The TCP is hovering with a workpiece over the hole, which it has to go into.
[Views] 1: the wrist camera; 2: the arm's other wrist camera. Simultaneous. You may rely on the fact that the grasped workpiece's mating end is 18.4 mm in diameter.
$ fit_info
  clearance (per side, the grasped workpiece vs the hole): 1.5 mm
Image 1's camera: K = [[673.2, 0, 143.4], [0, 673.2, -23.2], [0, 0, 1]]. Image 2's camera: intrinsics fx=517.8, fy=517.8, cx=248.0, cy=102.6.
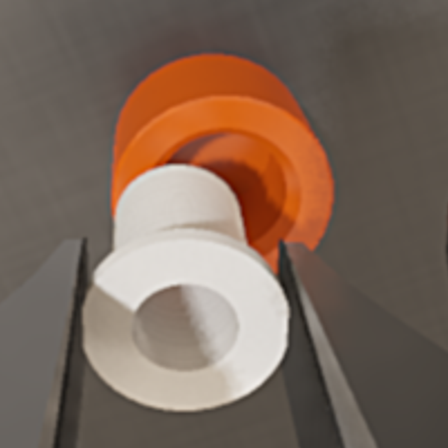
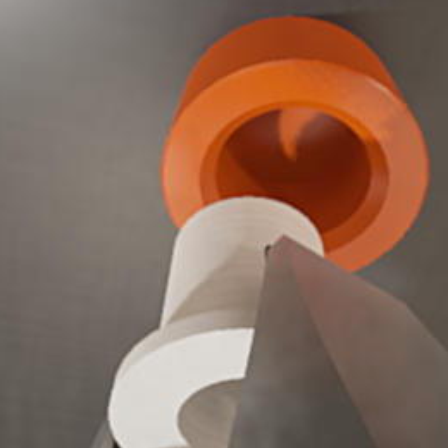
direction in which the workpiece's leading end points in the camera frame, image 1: [0.01, -0.28, 0.96]
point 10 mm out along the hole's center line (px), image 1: (231, 238)

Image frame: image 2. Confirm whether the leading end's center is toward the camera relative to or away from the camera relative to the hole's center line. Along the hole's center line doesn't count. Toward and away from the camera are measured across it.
away

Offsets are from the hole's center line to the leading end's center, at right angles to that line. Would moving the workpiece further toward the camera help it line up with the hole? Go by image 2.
Yes
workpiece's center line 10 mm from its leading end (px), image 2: (248, 324)

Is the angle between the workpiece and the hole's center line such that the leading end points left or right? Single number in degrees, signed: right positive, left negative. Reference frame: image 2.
-1
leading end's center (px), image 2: (248, 256)
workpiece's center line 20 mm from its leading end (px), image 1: (184, 325)
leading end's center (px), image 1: (177, 220)
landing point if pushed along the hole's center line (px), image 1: (174, 191)
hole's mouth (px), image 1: (222, 200)

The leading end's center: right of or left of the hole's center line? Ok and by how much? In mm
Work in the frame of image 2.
left, 6 mm

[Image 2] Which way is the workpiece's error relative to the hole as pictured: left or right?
Left
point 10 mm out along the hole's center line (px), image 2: (298, 235)
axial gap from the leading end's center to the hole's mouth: 8 mm
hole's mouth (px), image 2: (293, 185)
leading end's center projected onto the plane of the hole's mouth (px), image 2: (249, 217)
